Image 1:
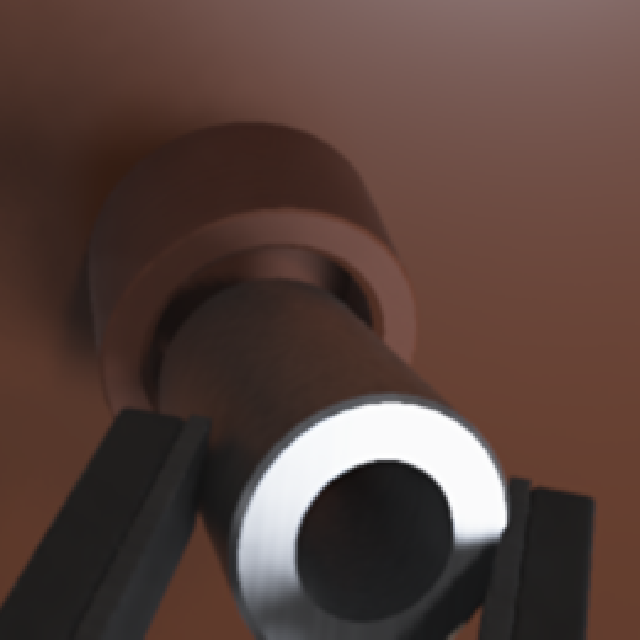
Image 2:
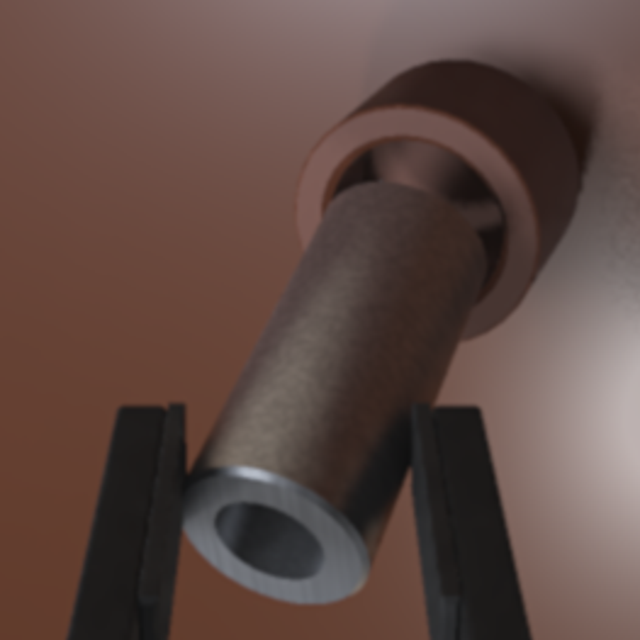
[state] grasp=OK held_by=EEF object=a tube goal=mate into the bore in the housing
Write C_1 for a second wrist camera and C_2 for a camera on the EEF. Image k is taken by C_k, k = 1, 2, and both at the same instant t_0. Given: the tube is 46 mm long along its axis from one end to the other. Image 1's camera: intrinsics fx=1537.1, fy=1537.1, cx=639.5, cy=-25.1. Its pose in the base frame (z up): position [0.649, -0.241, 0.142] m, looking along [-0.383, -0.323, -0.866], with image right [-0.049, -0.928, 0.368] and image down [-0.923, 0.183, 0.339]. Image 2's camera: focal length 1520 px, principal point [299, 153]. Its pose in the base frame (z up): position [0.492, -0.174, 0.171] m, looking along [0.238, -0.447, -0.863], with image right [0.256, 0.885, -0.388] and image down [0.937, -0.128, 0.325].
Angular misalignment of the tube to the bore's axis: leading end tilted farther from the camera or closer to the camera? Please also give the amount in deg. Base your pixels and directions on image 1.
Farther, 18 degrees
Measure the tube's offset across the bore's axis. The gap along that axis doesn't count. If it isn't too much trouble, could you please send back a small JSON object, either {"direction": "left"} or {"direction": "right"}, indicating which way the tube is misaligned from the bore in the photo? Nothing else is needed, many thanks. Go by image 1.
{"direction": "left"}
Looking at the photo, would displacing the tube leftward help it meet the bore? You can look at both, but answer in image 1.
No
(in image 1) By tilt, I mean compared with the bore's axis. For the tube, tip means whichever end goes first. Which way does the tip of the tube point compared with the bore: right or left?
Left
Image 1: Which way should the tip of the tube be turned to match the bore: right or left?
Right
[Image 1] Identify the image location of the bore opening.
[265, 350]
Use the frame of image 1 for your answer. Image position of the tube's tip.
[267, 382]
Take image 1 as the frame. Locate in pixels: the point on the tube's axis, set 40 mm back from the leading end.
[357, 513]
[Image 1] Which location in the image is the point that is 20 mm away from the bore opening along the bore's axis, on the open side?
[299, 466]
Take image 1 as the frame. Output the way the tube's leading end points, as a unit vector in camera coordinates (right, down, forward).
[-0.40, -0.01, 0.92]
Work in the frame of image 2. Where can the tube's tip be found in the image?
[403, 248]
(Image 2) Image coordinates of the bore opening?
[412, 229]
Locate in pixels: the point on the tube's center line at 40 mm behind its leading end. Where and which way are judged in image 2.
[289, 496]
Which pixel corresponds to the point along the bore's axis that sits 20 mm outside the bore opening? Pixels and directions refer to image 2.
[357, 292]
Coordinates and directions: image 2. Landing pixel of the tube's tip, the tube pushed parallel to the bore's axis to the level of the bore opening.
[418, 230]
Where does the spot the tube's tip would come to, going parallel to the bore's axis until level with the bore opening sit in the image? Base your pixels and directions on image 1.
[258, 349]
